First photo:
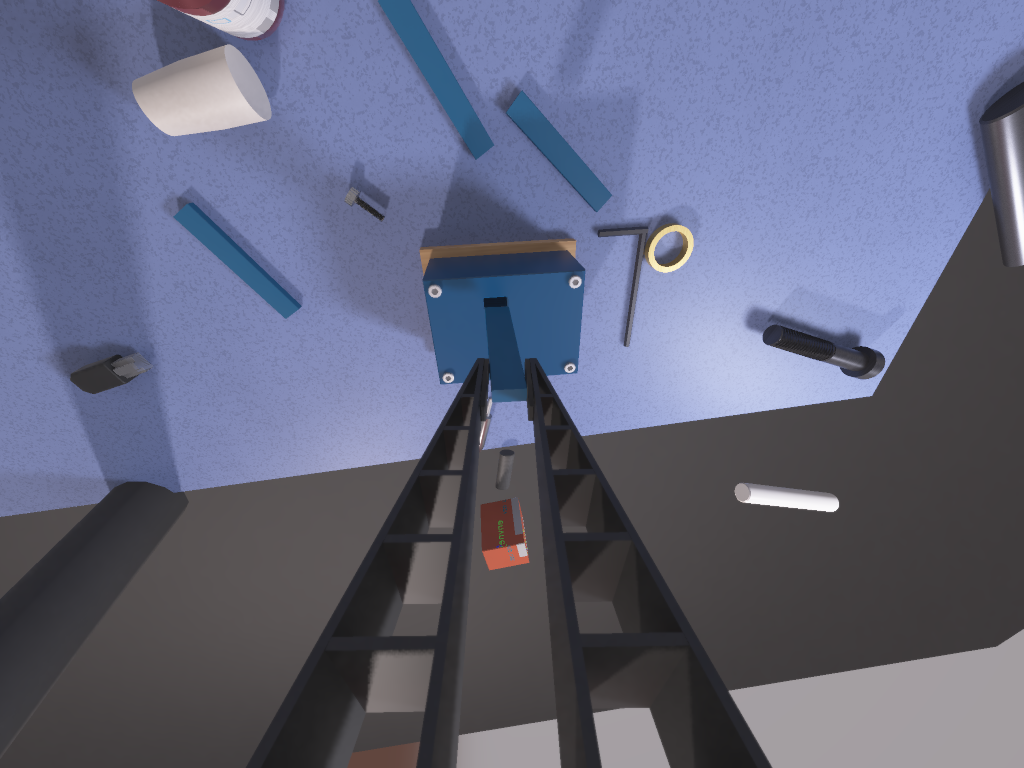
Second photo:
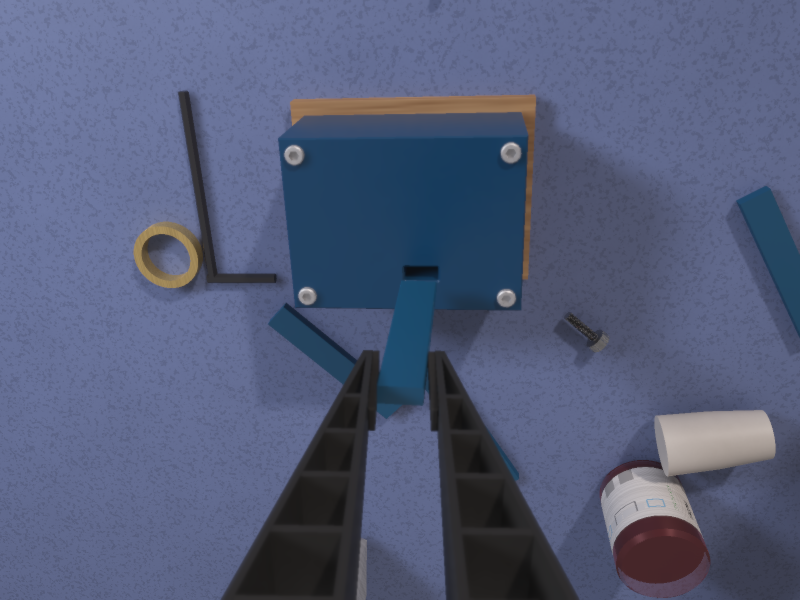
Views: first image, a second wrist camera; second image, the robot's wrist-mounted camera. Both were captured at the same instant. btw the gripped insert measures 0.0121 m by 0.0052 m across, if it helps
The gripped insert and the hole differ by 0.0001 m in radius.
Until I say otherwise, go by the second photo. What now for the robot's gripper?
Twist the gripped insert 2° anticlockwise, as seen from its back end. Then slide it straight in.
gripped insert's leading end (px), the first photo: [497, 311]
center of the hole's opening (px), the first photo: [495, 302]
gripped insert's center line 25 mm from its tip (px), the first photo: [500, 334]
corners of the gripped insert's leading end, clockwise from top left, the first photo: [484, 307], [509, 306], [509, 316], [485, 317]
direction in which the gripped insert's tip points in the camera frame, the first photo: [-0.09, -0.56, 0.82]
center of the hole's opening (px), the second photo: [421, 274]
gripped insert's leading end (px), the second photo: [418, 287]
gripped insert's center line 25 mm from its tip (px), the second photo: [413, 319]
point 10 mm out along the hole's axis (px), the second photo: [419, 285]
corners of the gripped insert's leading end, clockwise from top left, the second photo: [401, 280], [436, 281], [436, 295], [400, 294]
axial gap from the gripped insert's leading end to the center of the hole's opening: 12.5 mm
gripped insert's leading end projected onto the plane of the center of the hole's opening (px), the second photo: [421, 274]
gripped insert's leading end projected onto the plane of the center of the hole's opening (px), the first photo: [495, 302]
